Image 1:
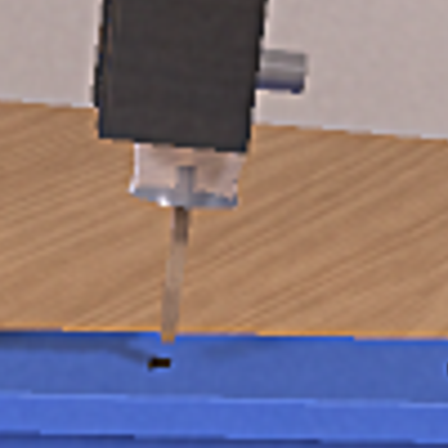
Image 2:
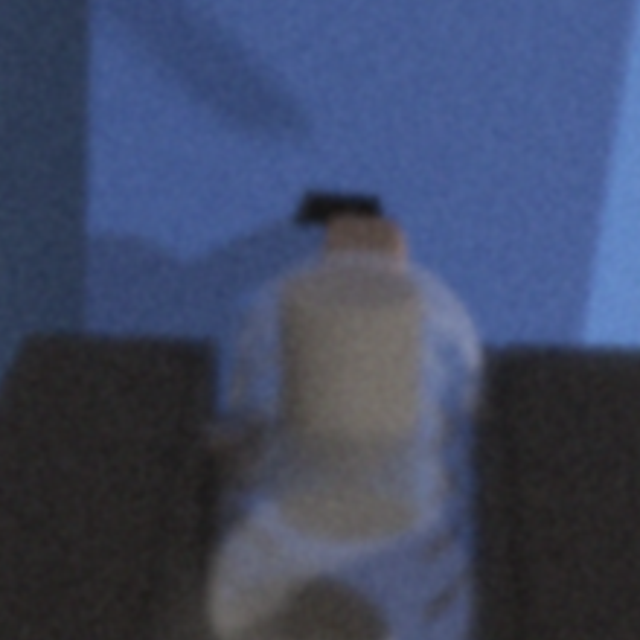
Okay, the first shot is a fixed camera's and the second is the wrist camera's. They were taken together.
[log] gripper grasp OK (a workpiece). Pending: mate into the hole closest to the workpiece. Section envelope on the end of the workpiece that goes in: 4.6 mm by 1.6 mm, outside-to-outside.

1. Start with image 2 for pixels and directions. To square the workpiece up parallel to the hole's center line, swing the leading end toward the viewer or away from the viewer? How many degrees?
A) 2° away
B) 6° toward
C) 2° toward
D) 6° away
B
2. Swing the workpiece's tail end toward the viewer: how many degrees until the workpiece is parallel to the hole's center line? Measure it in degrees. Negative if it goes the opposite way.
-6
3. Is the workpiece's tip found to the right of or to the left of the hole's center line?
Right
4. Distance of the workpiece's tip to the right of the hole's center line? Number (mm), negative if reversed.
1.3
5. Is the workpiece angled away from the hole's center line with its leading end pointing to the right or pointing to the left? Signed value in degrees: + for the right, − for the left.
1
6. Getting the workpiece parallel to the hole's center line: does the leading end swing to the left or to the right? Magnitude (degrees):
Left, 1°
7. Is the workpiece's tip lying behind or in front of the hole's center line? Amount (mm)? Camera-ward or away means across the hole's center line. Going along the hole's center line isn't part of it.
In front, 0.6 mm
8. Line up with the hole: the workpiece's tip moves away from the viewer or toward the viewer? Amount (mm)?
Away, 0.6 mm
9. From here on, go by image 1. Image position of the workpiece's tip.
(166, 339)
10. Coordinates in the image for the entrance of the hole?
(160, 362)
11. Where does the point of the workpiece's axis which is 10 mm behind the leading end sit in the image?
(177, 246)
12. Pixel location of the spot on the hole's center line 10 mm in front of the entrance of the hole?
(161, 270)
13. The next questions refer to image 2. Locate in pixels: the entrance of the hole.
(341, 210)
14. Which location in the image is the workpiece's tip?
(364, 227)
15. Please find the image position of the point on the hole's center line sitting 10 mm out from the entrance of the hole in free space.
(338, 307)
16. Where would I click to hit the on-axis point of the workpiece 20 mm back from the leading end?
(354, 408)
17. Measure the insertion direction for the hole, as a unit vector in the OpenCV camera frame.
[-0.02, -0.55, 0.84]
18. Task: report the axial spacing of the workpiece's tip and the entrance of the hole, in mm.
2.8 mm
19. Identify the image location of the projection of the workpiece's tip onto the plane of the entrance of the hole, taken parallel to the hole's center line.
(365, 201)
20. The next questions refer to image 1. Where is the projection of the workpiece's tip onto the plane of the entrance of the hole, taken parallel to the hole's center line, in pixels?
(166, 365)
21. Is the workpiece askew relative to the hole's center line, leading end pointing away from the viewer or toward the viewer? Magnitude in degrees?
Toward, 2°
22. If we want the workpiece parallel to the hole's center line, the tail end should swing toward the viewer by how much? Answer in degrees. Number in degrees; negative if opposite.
2
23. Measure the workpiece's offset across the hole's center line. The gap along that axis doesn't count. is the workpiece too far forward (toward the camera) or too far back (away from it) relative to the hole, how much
too far forward, 1.3 mm
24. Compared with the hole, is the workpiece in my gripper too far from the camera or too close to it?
It's too close to the camera.
